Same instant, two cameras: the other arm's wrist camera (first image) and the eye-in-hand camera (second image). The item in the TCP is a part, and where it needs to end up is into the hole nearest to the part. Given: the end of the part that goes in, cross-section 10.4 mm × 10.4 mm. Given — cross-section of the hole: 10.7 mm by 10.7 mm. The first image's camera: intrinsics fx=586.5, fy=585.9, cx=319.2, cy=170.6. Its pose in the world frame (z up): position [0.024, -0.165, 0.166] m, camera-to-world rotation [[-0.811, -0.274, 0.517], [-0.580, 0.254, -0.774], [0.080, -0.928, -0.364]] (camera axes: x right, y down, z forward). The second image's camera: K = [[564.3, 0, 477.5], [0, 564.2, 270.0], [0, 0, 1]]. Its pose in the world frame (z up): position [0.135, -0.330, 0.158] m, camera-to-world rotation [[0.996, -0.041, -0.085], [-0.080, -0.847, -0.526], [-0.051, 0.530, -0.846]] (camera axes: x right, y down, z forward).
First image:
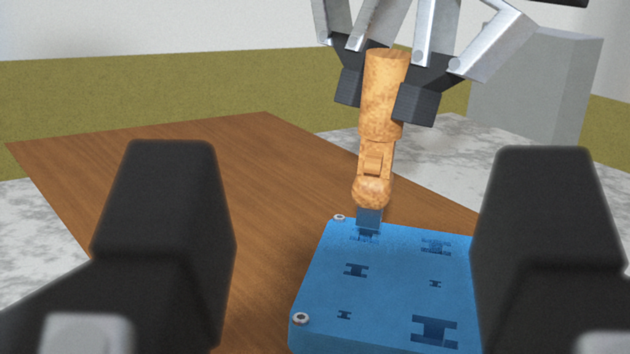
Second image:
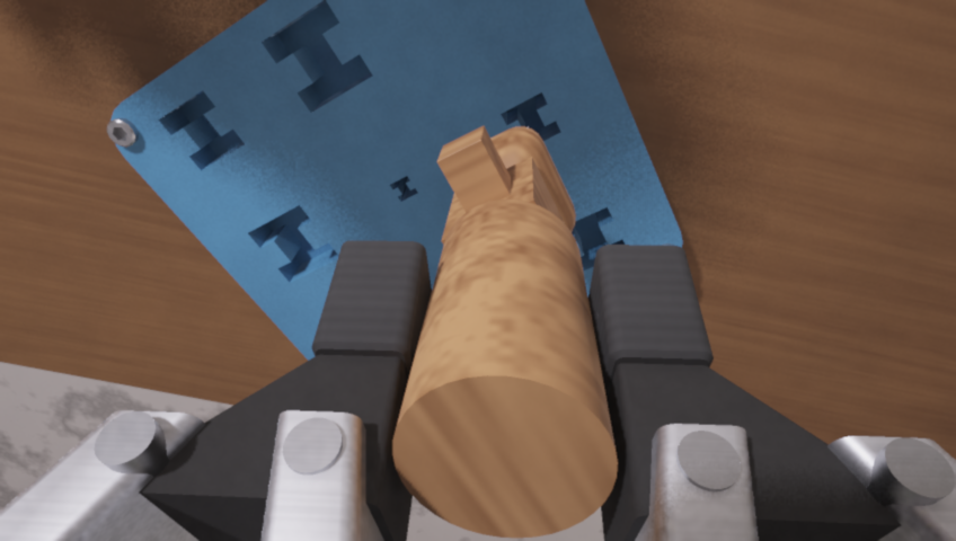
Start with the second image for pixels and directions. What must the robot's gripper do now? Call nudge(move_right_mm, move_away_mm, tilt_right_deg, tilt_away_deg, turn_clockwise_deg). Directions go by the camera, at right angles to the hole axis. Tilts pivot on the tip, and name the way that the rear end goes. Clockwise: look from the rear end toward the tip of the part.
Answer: nudge(3.8, 1.0, 1, 2, -1)
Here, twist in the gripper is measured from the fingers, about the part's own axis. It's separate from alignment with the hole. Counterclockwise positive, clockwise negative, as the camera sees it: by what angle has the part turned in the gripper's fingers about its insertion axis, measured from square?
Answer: 27°
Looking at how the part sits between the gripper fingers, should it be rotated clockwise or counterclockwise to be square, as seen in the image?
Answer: Clockwise
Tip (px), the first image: (368, 222)
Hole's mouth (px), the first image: (356, 270)
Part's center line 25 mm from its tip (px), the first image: (375, 170)
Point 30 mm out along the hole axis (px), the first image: (363, 211)
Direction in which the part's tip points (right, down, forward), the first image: [-0.08, 0.91, 0.40]
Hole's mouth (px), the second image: (531, 123)
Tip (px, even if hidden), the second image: (515, 161)
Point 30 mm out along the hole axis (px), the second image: (535, 171)
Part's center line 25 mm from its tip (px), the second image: (513, 214)
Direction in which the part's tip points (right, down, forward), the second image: [0.07, -0.50, 0.86]
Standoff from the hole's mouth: 26 mm
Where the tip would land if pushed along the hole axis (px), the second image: (514, 120)
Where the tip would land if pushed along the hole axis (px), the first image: (362, 274)
